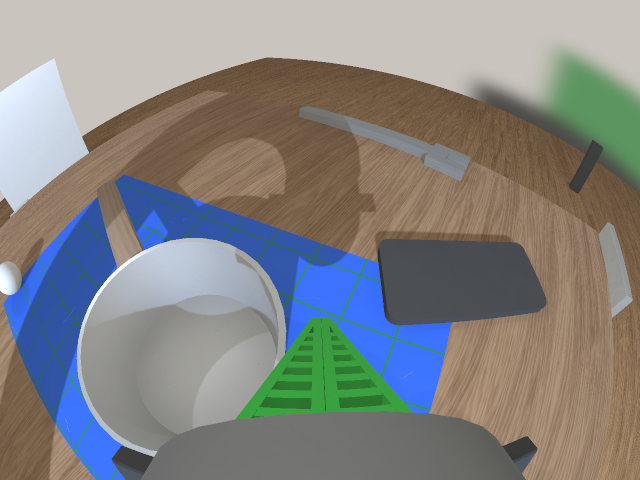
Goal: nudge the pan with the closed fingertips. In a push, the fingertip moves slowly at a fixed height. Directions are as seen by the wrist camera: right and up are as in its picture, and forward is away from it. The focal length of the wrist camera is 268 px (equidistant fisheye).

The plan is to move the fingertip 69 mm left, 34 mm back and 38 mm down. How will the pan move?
It slides, and turns clockwise by about 45° (seen from above).

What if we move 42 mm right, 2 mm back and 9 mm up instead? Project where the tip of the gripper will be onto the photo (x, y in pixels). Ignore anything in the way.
[405, 304]
